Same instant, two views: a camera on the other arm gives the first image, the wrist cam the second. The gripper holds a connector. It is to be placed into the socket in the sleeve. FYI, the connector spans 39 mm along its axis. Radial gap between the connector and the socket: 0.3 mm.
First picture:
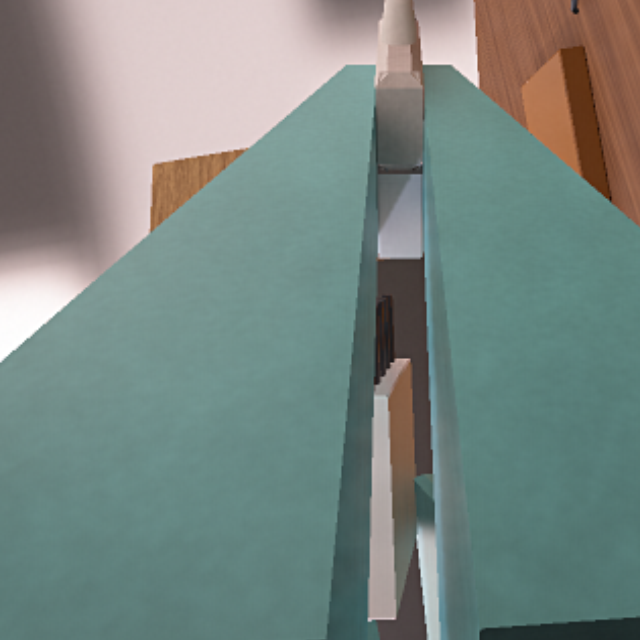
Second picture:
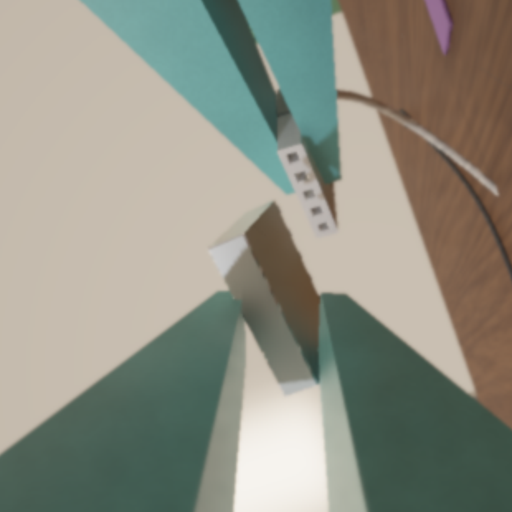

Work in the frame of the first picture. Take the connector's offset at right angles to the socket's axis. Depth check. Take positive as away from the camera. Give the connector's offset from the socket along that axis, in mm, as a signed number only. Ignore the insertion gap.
+0.9

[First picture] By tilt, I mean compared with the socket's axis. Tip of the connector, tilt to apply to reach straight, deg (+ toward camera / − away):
31°

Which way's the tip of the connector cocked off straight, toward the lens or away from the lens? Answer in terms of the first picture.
Away

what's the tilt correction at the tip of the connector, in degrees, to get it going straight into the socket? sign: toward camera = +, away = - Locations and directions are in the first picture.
+31°

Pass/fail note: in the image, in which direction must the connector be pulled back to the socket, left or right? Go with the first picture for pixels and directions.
Right

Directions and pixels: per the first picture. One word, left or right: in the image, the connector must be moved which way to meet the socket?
right

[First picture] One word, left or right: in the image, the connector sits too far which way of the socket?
left
